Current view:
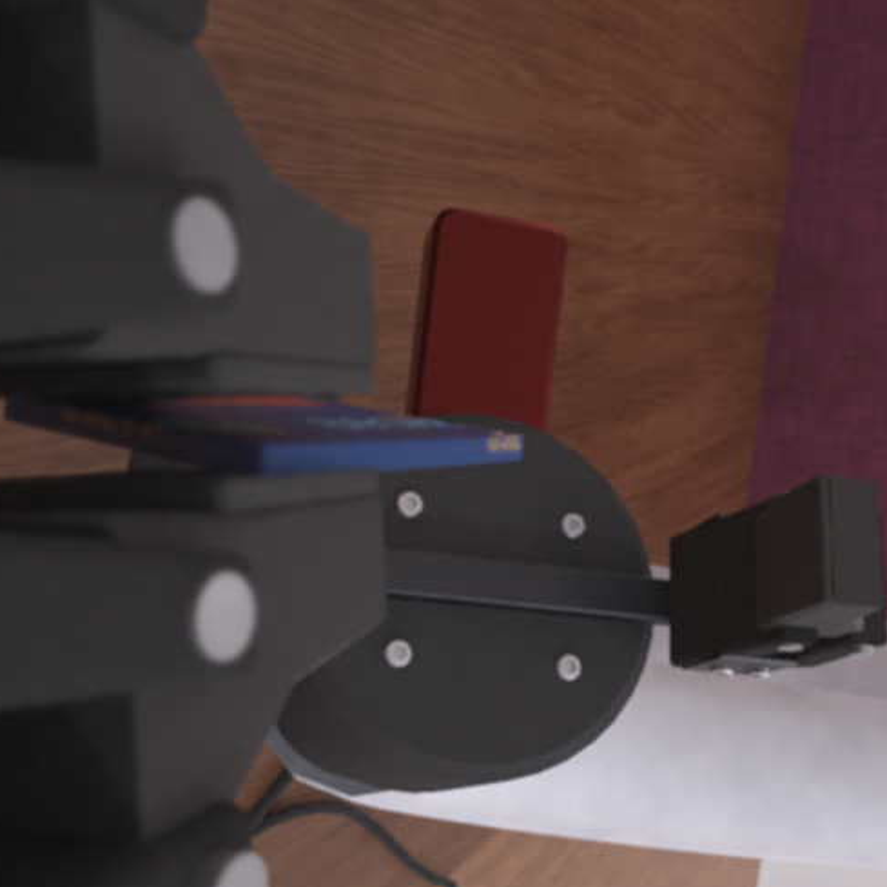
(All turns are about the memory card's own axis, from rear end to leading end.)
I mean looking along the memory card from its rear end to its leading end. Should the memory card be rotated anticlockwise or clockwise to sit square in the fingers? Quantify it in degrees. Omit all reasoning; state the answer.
Anticlockwise, 10°
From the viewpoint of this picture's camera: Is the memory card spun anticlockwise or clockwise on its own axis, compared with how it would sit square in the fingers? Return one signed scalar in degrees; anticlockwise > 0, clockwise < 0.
-10
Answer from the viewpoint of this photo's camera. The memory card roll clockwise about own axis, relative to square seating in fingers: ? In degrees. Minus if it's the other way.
10
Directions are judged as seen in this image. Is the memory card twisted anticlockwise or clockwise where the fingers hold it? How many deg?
Clockwise, 10°
